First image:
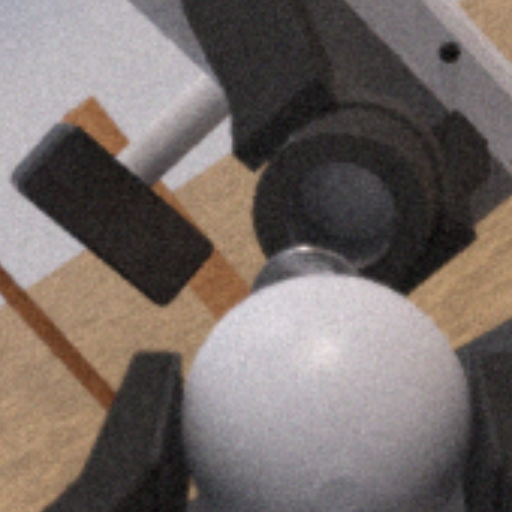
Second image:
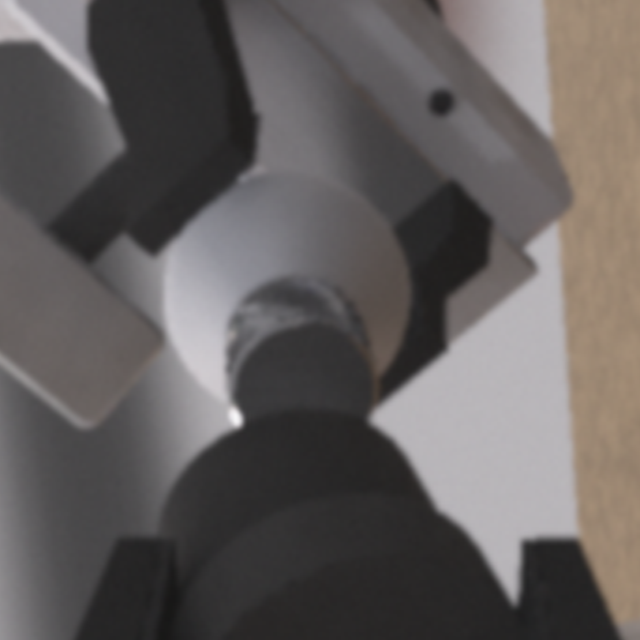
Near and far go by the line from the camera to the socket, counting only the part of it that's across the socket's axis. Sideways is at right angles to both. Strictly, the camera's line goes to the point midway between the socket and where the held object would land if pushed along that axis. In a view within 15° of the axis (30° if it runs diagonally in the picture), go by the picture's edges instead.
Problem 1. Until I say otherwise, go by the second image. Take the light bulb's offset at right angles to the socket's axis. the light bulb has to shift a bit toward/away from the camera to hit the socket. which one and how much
away, 6.4 mm

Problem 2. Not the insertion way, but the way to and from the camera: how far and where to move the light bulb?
6.4 mm farther from the camera

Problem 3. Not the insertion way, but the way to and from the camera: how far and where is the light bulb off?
6.4 mm too close to the camera

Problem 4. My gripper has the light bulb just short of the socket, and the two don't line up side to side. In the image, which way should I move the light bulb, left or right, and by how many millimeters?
Left, 6.9 mm

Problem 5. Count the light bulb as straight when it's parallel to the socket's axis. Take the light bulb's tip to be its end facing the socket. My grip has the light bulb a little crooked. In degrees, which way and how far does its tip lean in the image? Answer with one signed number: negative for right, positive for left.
6°

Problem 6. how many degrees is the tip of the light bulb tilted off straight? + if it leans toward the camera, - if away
+11°

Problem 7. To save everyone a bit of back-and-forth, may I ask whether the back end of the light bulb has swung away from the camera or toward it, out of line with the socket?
Away
